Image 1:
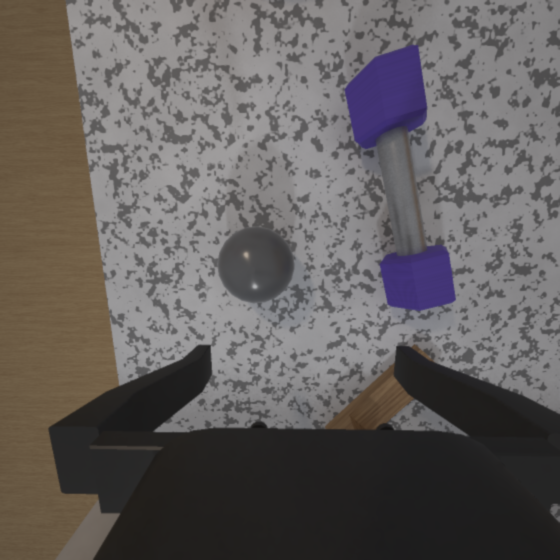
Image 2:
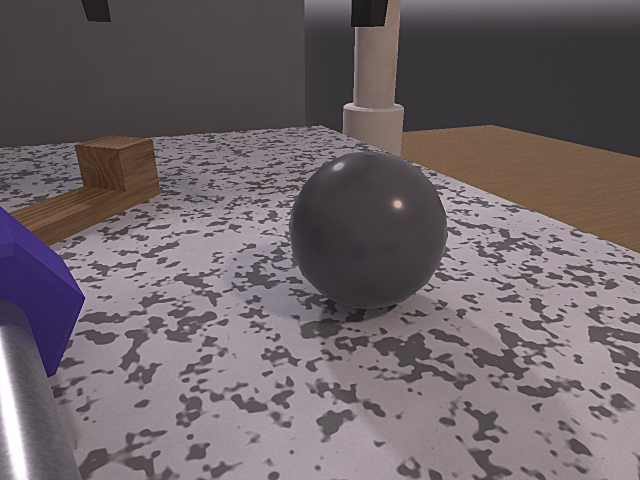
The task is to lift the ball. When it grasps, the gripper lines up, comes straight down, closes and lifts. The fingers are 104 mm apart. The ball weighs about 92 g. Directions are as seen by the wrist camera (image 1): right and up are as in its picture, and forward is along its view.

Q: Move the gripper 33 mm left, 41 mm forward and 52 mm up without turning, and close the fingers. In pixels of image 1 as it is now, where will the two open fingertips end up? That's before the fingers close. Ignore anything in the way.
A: (183, 271) and (322, 271)

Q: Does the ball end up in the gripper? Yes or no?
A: No

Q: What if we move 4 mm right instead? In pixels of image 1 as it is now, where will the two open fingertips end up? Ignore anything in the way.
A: (219, 359) and (402, 361)
